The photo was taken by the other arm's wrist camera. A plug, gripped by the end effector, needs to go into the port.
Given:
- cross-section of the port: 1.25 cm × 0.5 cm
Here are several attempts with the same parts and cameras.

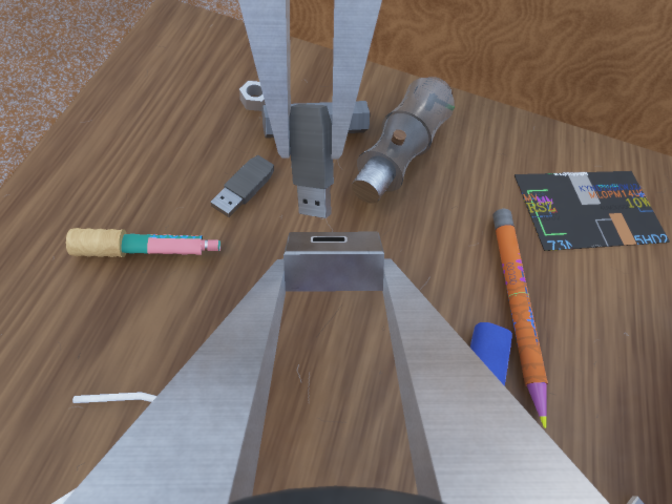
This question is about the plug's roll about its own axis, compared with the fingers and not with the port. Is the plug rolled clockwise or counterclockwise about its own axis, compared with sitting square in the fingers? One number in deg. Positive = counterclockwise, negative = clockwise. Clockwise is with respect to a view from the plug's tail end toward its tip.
-27
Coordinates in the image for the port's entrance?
(328,239)

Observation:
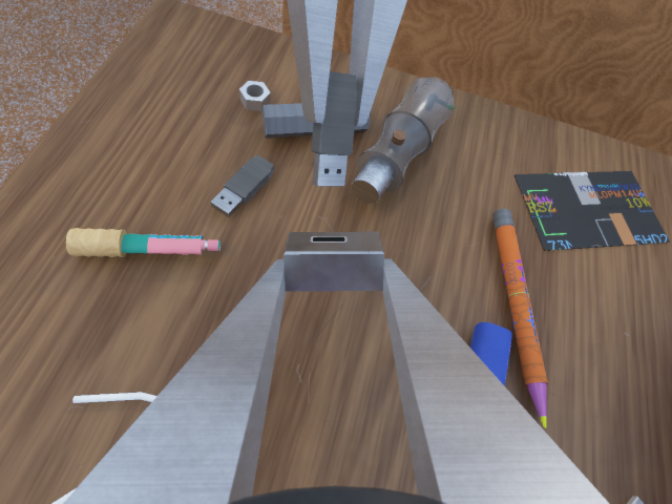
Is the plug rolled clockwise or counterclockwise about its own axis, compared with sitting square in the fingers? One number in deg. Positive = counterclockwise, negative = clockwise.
0
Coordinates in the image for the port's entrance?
(328,239)

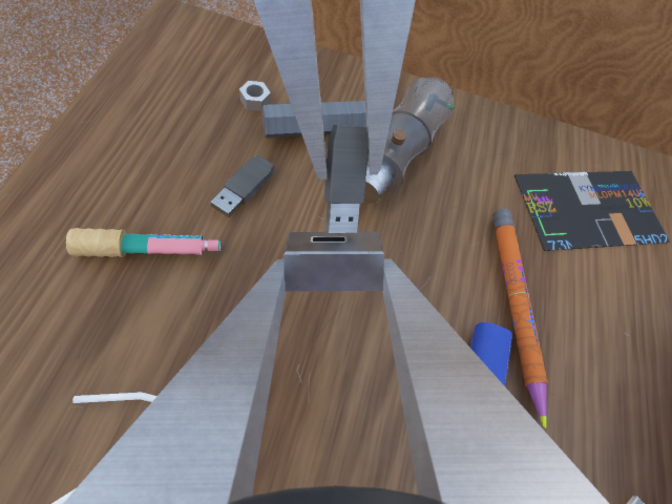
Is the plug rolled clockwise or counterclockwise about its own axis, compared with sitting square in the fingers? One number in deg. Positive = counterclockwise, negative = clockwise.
21
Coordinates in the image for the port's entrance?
(328,239)

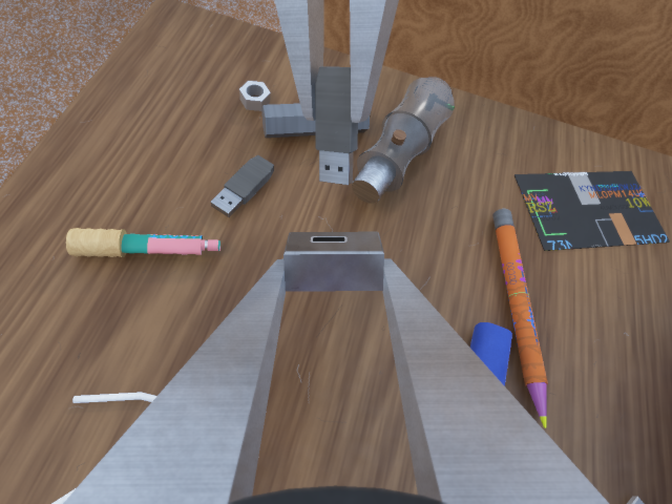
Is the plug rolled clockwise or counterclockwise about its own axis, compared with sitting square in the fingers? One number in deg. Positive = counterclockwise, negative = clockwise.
0
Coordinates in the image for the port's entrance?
(328,239)

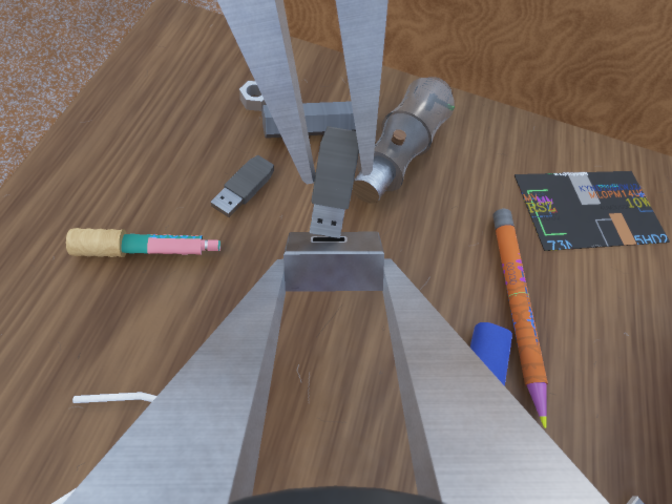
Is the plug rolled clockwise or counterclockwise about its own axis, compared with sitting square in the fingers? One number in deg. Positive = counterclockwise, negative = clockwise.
4
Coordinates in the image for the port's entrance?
(328,239)
